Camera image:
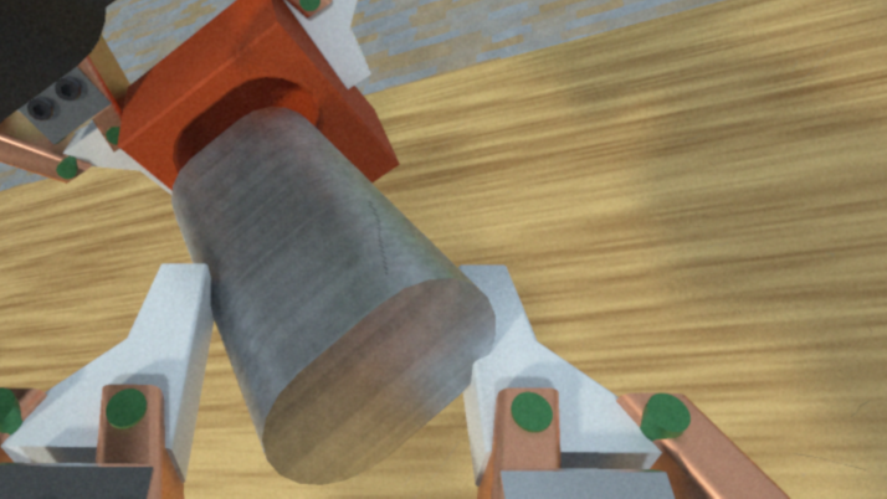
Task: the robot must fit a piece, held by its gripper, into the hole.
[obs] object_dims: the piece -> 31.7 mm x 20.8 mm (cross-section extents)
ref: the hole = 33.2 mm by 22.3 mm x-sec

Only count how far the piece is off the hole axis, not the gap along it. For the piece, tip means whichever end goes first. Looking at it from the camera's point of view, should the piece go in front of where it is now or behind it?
behind
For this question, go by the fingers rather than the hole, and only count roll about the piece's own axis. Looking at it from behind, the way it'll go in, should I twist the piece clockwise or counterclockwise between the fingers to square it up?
clockwise
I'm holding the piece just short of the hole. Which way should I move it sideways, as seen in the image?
Right.
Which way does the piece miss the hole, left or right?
left
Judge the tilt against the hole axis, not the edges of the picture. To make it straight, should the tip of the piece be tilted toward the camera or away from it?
The tip should be tilted 9° toward the camera.
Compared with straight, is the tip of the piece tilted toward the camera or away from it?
The tip is tilted 9° away from the camera.
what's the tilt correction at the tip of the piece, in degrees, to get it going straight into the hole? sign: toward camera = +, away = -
+9°
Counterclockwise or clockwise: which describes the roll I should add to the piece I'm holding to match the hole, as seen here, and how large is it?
Counterclockwise, 5°.
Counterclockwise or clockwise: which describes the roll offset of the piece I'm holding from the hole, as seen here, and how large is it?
Clockwise, 5°.
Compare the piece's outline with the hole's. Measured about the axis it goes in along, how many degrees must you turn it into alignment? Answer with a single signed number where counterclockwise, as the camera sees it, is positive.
+5 degrees
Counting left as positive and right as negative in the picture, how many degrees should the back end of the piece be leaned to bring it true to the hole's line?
12°
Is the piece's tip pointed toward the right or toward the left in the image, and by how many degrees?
Toward the left, 12°
